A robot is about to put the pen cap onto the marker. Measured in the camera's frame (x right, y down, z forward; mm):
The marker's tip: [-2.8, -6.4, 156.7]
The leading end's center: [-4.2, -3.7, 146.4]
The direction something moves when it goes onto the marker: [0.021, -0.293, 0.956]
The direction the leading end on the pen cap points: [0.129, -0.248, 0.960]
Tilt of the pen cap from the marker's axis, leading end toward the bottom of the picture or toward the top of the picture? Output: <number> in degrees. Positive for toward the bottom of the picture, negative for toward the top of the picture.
3
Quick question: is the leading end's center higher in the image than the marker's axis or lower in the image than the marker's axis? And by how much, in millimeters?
0 mm
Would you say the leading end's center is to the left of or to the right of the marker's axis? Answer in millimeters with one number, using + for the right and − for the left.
-1
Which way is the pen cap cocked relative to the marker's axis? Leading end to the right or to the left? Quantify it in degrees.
6 deg right
